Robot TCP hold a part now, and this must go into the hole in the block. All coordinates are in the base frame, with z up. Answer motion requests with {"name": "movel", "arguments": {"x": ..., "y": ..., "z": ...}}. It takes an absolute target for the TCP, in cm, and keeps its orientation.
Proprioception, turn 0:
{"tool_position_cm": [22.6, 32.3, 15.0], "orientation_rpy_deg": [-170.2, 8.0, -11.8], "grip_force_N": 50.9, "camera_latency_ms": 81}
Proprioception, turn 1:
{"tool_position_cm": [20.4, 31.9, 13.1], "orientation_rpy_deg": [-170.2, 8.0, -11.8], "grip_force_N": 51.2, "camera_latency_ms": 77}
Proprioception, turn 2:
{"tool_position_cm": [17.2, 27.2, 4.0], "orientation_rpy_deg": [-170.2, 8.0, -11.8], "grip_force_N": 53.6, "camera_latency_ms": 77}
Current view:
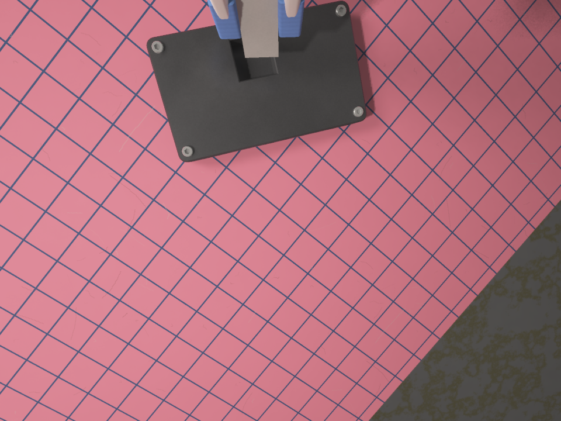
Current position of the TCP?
[17.2, 27.2, 4.0]
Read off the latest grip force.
53.6 N
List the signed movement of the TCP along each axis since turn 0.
[-5.4, -5.1, -11.0]
